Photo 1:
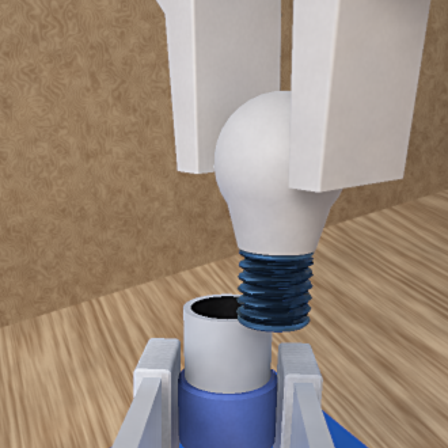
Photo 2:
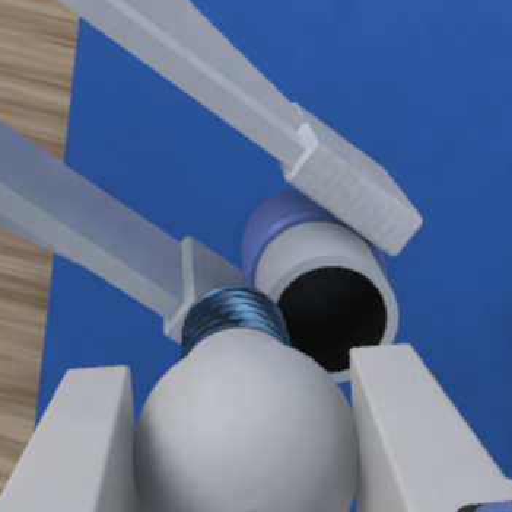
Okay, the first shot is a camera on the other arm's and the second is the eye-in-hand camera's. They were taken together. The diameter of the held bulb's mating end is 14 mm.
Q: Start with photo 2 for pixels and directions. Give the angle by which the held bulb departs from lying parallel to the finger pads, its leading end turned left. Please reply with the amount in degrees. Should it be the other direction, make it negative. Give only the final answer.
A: +1

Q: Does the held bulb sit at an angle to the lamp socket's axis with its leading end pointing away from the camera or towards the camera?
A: Towards

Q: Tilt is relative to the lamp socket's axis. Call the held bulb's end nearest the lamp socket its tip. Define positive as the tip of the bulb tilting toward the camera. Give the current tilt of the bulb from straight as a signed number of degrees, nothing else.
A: 2

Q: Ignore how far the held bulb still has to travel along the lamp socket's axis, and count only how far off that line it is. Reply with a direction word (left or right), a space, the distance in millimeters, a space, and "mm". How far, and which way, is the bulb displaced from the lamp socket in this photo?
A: left 13 mm
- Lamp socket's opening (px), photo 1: (228,307)
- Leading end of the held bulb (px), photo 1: (273,321)
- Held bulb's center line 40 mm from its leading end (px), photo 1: (284,93)
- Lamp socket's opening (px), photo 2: (330,320)
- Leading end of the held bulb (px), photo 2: (233,331)
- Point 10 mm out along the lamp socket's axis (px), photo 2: (341,352)
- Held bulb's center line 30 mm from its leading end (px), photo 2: (247,459)
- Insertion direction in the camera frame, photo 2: [-0.07, -0.21, 0.97]
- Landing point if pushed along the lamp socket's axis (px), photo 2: (233,329)
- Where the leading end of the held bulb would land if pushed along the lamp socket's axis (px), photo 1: (272,323)

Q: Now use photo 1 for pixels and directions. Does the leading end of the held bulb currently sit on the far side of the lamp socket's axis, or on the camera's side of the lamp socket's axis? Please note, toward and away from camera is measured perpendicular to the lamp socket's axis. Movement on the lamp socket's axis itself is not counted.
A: Camera's side

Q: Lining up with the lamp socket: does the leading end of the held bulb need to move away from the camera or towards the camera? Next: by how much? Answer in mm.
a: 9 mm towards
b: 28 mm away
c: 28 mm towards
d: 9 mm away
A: d

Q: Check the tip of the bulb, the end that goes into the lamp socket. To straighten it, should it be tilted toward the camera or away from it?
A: Away from it

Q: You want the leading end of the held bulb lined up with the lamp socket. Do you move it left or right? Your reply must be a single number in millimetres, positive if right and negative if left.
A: -9

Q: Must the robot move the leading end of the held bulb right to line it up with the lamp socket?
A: No
